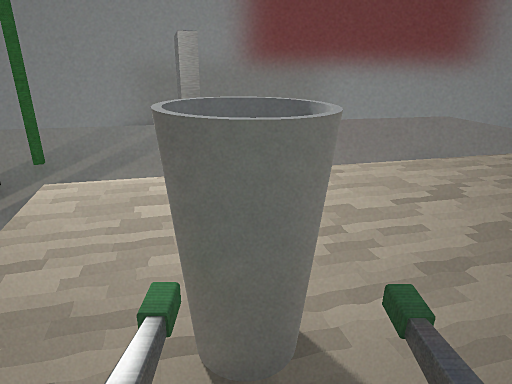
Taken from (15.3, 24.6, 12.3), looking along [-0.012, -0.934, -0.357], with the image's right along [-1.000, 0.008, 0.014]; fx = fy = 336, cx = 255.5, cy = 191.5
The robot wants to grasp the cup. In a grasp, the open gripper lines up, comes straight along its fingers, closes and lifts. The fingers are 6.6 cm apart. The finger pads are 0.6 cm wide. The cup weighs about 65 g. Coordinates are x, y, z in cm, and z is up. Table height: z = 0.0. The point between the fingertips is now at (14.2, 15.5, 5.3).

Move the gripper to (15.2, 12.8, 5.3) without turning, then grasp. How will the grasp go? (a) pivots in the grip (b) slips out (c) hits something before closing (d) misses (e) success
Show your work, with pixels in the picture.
Open fingertips: (170, 249) and (334, 250)
Their height above the table: 5.3 cm
Way in: clear.
The fingers overlap it by 2.1 cm from their tips.
Width at the pads: 5.4 cm
Once gripped, the pads press on it about 20° from head-on.
Weight: about 65 g
Center of mass: (246, 240)
The pads can hold that.
Answer: e
